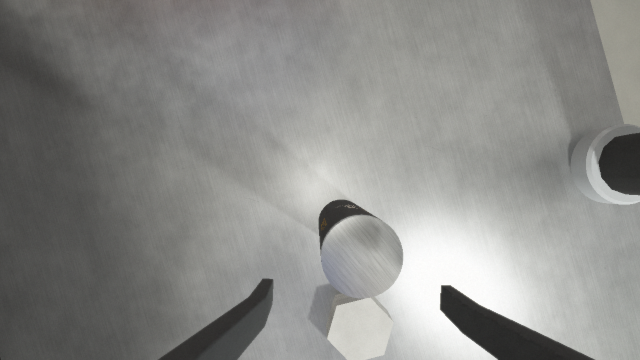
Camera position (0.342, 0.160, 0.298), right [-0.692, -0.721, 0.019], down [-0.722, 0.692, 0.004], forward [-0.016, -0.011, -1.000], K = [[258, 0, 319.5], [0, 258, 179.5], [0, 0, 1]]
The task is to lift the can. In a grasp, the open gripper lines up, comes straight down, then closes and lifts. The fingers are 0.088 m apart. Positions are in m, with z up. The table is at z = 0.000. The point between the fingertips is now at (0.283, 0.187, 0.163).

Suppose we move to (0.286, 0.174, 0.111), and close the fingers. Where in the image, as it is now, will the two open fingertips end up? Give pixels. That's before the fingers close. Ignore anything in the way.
(294, 245) and (414, 249)

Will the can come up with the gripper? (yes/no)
yes
